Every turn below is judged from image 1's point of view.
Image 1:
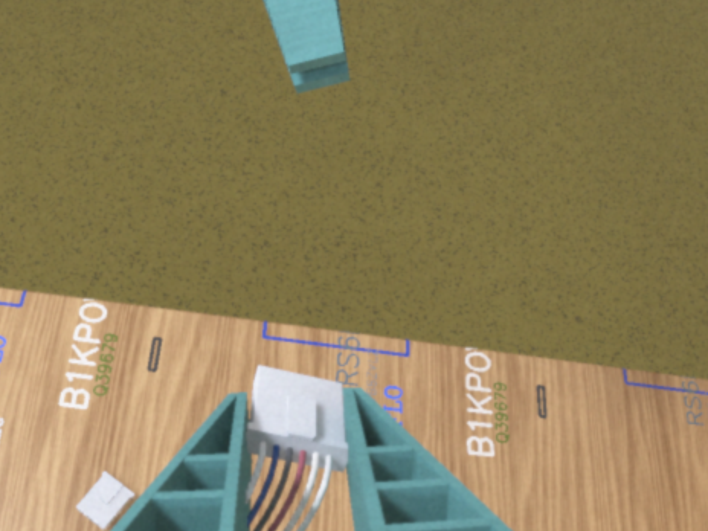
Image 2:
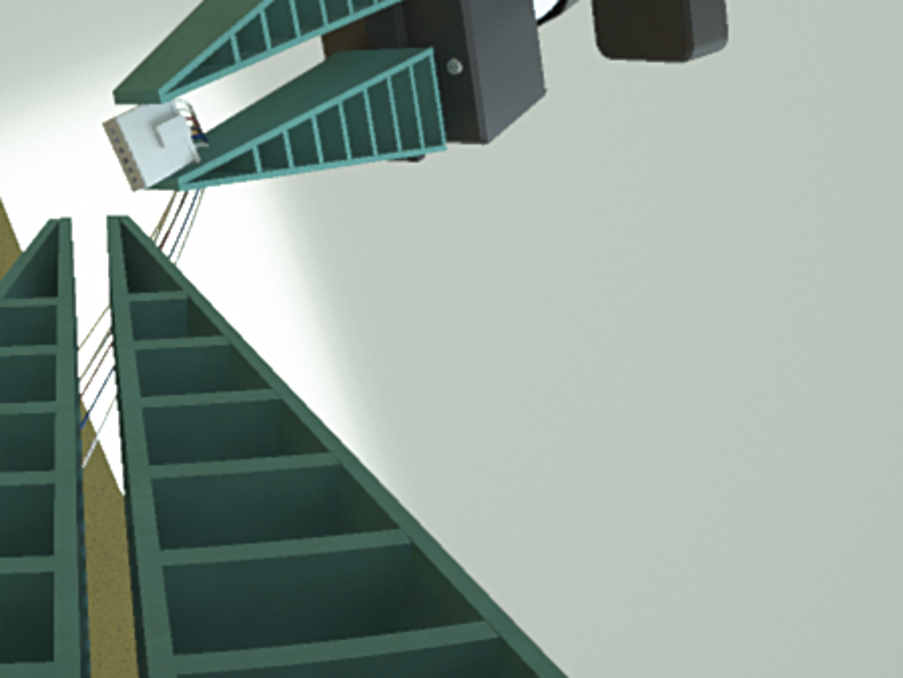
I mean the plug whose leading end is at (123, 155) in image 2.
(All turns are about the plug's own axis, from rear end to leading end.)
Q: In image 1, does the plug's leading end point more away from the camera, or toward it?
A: Away
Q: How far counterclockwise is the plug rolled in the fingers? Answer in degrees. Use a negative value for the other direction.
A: -16
